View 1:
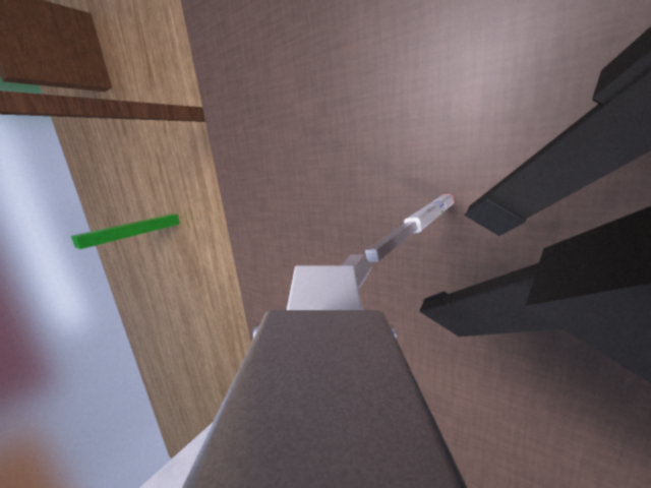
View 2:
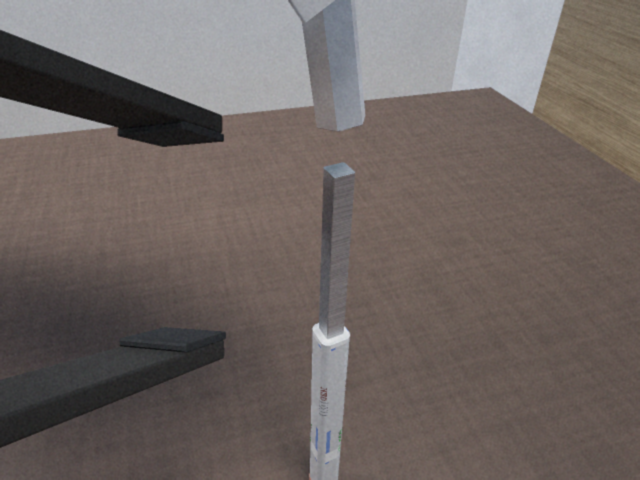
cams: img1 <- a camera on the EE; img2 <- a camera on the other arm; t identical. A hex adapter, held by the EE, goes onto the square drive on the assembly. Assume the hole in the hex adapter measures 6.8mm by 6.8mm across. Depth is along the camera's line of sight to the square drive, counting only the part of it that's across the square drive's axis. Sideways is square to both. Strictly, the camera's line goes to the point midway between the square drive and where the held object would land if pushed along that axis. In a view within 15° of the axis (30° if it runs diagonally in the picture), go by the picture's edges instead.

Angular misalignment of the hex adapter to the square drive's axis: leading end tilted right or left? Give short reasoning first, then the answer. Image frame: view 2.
Leading end at (341, 122)
20 mm back along its center line: (331, 37)
If it were straight, that would be at (345, 38)
The difference has a component of 14.3 px left
At about 4.48 px/mm, that's 14.3 / 4.48 = 3.2 mm
Its tail end leans asin(3.2 / 20) = 9° that way, so its leading end points right
Answer: right
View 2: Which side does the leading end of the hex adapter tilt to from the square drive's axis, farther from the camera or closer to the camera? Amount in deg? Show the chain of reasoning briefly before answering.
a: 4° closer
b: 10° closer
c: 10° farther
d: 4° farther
If it were straight, the hex adapter would be seen about 66° from end-on
It's seen about 70° from end-on
Its tail end leans 70 - 66 = 4° farther from the camera, so its leading end points closer to the camera
Answer: a
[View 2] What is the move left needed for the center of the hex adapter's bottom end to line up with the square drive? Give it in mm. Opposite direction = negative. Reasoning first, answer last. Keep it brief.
Leading end at (341, 122), square drive at (339, 169)
Gap along the axis ≈ 13.3 mm
Pushed straight on, it lands at (339, 170)
Its miss has a component of 0.2 px left
Scale that way ≈ 3.84 px/mm
Offset = 0.2 / 3.84 = 0.1 mm
Answer: -0.1
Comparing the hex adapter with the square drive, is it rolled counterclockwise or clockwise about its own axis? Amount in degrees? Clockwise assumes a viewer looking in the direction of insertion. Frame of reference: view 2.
7° clockwise
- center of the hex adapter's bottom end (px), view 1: (359, 265)
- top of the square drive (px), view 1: (371, 255)
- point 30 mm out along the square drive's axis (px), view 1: (340, 279)
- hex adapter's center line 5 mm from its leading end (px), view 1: (355, 270)
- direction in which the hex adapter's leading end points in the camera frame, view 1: [0.45, -0.41, 0.79]
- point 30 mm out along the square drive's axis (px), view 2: (345, 53)
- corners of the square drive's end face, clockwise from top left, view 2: (322, 167), (343, 162), (355, 172), (334, 178)
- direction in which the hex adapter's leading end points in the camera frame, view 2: [0.13, 0.84, 0.53]
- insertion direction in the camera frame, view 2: [-0.02, 0.80, 0.60]
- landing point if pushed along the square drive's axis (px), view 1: (372, 255)
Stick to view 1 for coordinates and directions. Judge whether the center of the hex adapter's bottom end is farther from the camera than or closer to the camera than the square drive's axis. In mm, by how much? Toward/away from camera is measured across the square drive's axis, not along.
0.2 mm closer
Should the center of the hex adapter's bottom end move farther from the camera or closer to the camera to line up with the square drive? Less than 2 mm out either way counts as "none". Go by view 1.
none
